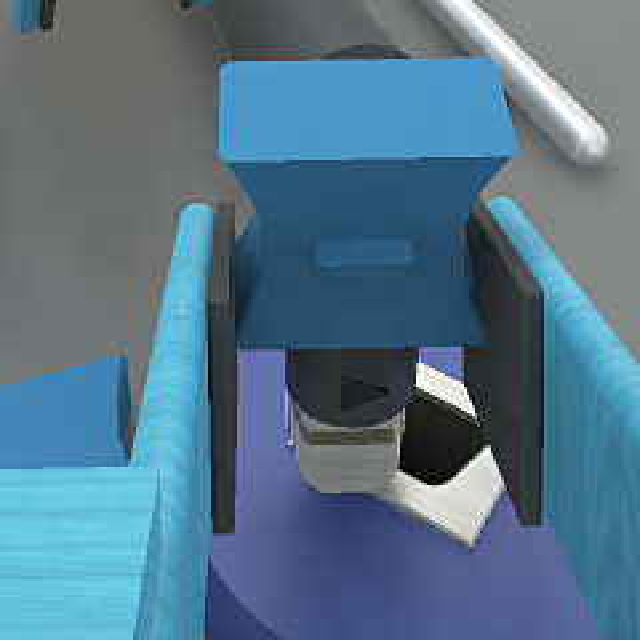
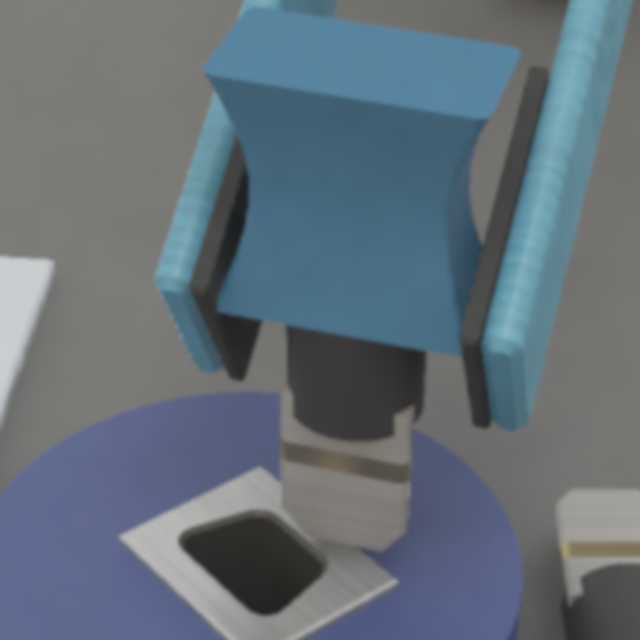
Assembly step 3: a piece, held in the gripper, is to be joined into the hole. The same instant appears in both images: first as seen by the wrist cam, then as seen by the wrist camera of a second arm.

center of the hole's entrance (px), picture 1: (415, 430)
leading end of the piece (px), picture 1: (346, 470)
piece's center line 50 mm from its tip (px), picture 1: (359, 185)
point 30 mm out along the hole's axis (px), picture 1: (430, 276)
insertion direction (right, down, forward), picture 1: [0.00, 0.81, 0.58]
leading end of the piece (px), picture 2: (352, 526)
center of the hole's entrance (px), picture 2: (257, 556)
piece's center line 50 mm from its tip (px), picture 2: (361, 157)
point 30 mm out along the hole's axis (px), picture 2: (253, 350)
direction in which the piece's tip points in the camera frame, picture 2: [-0.03, 0.75, 0.67]
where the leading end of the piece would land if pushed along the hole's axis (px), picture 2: (352, 536)
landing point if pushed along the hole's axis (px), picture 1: (345, 477)
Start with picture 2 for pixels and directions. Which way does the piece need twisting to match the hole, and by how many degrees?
Clockwise, 34°
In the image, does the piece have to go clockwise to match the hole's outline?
Yes.
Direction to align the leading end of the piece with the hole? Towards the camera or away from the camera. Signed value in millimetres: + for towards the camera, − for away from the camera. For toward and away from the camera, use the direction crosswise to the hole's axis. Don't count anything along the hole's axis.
3
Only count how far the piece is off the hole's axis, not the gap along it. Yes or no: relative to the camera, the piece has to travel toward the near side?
Yes
